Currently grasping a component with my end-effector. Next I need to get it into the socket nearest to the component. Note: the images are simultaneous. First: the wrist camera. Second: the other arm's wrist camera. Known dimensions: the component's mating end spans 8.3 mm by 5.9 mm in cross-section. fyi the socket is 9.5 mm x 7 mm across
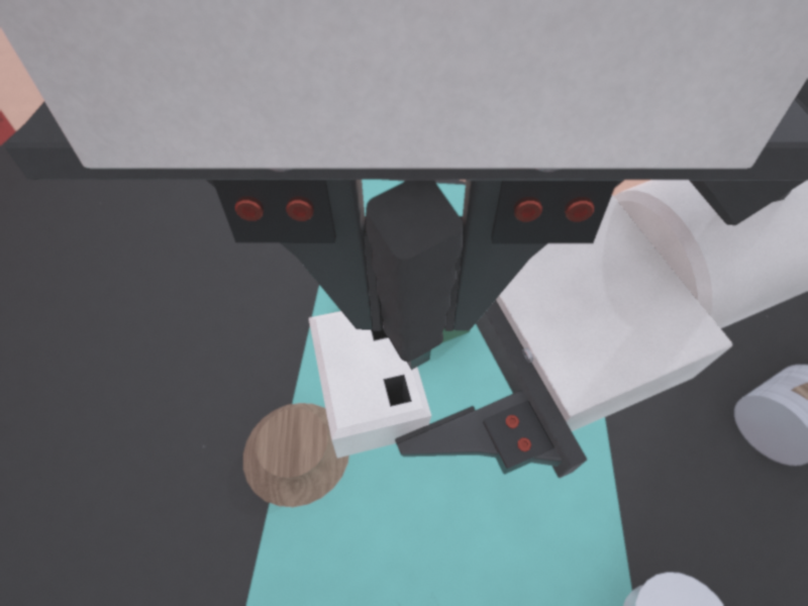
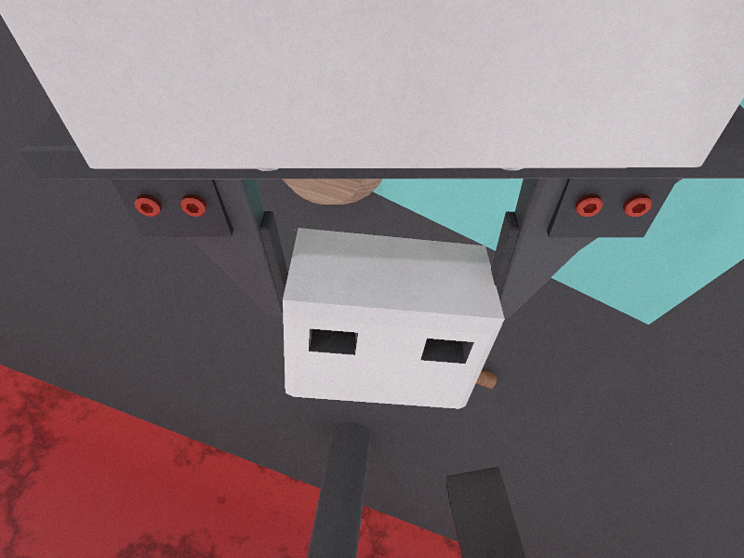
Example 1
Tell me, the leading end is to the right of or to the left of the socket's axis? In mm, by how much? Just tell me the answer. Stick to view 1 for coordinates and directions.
3.4 mm right
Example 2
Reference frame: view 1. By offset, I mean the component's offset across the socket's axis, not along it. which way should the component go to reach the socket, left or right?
left
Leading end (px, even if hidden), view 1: (412, 352)
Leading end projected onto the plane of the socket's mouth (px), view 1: (408, 388)
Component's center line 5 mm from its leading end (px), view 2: (480, 510)
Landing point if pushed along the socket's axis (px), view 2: (452, 340)
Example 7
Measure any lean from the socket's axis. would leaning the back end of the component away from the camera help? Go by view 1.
yes
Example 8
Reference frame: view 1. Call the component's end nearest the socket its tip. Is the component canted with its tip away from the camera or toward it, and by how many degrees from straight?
Tip away from the camera, 10°
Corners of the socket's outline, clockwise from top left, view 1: (383, 379), (404, 374), (411, 401), (390, 406)
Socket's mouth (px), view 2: (446, 351)
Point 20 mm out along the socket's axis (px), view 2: (458, 441)
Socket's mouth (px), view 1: (397, 390)
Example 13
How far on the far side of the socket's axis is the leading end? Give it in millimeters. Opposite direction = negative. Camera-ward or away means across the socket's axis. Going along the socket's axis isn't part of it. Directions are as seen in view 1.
+0.9
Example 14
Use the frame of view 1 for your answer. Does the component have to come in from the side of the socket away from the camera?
Yes
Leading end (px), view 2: (471, 476)
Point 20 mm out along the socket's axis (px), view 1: (399, 365)
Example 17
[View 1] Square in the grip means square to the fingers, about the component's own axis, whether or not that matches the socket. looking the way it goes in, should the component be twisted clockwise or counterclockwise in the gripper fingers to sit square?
clockwise
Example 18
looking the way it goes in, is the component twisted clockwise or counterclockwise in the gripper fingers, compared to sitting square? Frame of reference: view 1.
counterclockwise
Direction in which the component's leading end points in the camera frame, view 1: [0.01, 0.35, 0.94]
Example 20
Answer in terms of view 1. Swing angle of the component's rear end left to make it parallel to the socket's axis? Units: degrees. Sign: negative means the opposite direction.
-2
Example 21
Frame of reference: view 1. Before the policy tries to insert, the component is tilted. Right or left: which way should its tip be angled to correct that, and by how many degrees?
Left, 2 degrees
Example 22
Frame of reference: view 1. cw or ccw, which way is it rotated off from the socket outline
ccw
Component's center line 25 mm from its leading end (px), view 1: (413, 324)
